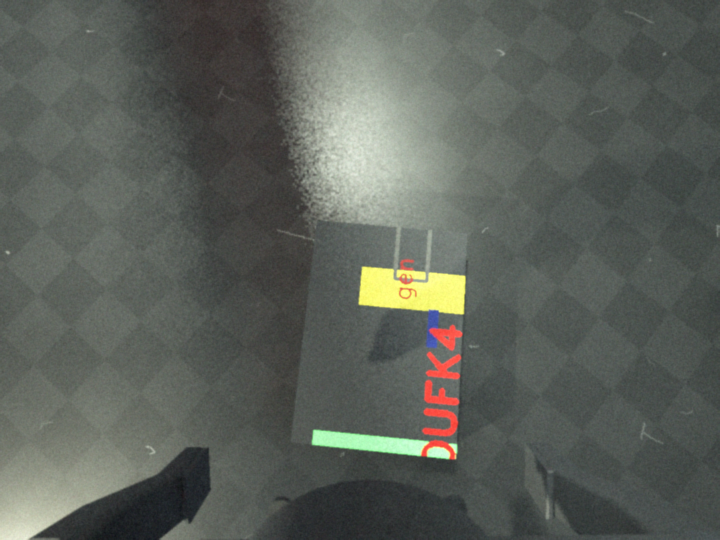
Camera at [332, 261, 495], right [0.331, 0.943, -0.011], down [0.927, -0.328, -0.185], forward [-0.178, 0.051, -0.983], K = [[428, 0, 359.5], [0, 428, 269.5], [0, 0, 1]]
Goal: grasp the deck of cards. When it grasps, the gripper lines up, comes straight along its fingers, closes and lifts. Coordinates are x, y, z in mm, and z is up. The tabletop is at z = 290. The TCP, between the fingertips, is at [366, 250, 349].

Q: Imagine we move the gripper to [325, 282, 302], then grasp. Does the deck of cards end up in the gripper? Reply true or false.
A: true
